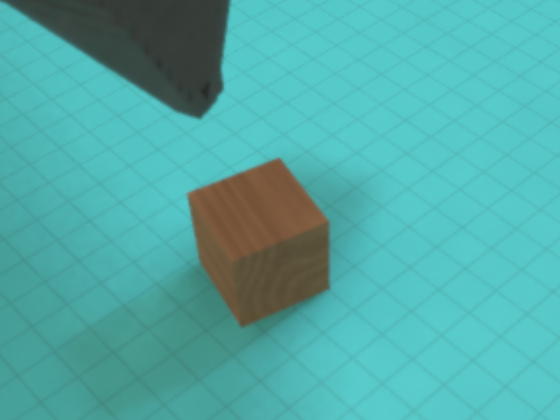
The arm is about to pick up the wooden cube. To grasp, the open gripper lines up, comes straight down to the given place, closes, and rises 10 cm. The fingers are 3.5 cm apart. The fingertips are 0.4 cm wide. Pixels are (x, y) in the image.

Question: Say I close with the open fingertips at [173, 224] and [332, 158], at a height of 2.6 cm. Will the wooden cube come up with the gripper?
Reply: No.
